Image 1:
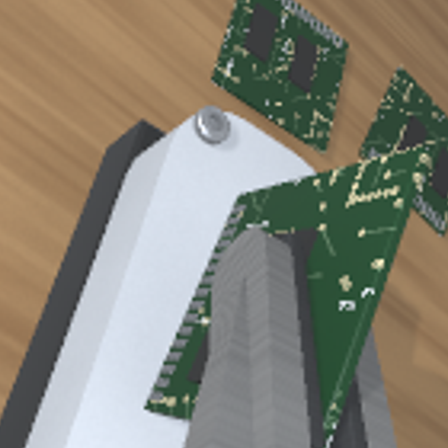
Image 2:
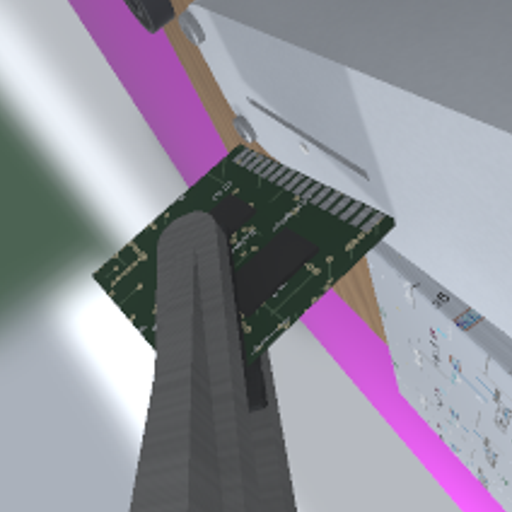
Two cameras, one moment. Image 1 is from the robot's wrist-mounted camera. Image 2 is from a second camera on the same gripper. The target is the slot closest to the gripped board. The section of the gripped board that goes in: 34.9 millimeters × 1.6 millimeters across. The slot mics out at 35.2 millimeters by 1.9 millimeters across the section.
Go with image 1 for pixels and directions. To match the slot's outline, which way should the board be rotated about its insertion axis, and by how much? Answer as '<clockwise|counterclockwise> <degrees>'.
counterclockwise 3
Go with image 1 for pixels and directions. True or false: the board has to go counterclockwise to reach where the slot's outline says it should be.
True.
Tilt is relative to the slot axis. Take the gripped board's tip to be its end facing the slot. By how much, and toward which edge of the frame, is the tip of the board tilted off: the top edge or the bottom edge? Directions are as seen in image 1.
8° toward the top edge
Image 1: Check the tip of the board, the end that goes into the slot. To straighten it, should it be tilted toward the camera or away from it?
Toward the camera
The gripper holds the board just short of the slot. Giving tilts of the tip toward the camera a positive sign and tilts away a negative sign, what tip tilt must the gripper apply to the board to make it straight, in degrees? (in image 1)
+6°
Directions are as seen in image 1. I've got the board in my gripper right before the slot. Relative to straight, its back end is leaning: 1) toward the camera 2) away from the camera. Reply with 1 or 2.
1
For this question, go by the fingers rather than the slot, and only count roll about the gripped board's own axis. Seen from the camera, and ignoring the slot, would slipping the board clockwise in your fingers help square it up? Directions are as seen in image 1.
No
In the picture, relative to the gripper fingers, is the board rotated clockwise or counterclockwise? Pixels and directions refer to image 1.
It's rotated clockwise.
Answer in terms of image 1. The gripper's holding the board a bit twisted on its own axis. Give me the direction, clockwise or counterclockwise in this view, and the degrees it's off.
Clockwise, 3°
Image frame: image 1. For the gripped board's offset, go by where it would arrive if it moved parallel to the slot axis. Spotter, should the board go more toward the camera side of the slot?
No
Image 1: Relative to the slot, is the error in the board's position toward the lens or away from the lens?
Toward the lens
